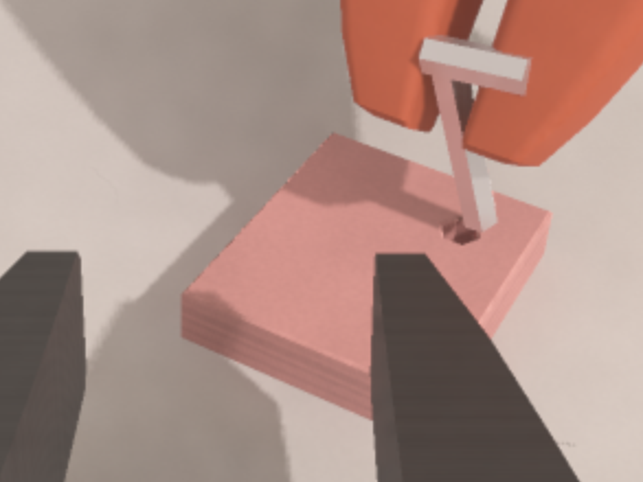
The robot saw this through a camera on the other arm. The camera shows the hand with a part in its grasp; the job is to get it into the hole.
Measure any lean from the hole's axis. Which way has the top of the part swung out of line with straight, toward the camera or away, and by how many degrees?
Toward the camera, 13°
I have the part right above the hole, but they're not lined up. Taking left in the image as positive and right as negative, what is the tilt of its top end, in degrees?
14°
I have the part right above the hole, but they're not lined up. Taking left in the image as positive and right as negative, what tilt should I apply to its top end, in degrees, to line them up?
-14°
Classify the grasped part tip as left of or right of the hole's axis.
Right
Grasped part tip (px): (480, 219)
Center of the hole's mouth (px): (459, 230)
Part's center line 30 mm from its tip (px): (448, 62)
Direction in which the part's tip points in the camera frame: [0.19, 0.70, 0.69]
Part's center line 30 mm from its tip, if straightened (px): (511, 32)
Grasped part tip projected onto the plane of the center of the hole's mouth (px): (477, 237)
